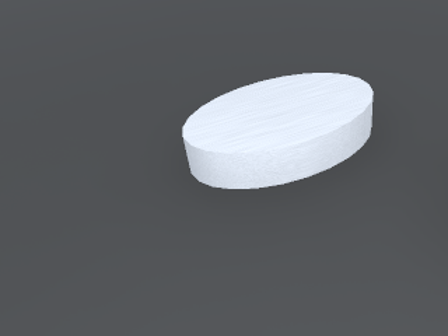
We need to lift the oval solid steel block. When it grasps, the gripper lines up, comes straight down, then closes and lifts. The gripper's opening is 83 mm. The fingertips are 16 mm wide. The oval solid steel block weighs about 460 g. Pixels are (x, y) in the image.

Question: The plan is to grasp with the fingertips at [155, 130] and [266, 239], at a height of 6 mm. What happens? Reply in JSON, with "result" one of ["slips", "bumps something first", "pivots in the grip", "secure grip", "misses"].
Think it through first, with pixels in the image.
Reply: Way in: clear.
The fingers overlap it by 13 mm from their tips.
They meet a corner or a slope.
That's too steep for friction to hold.
Answer: {"result": "slips"}
